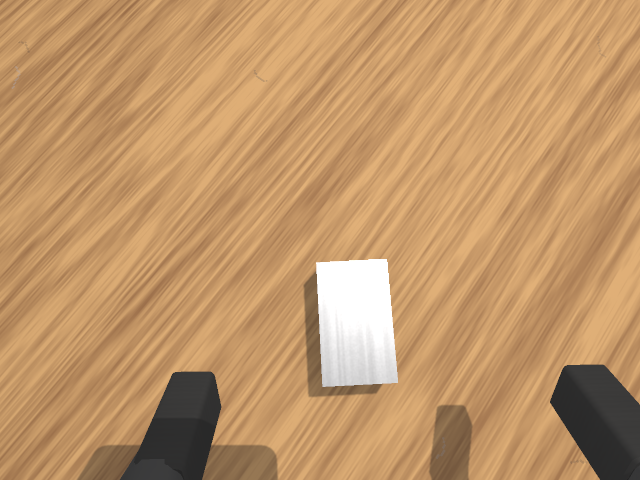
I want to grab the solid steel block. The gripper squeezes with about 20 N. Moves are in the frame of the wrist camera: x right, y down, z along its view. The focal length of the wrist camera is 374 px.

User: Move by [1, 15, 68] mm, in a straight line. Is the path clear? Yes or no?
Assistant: No

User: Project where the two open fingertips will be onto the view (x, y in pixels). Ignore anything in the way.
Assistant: [265, 359] and [450, 355]

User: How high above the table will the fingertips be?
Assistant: -22 mm
